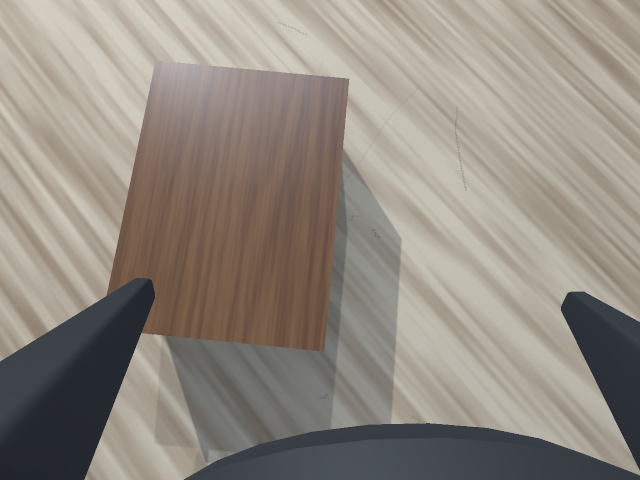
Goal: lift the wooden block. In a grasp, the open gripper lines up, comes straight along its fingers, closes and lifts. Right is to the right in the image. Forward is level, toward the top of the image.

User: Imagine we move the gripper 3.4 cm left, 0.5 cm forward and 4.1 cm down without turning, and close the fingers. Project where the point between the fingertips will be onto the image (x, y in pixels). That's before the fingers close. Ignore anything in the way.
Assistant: (244, 286)

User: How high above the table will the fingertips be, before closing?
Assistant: 1.4 cm

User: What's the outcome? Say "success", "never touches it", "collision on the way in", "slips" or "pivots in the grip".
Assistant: success
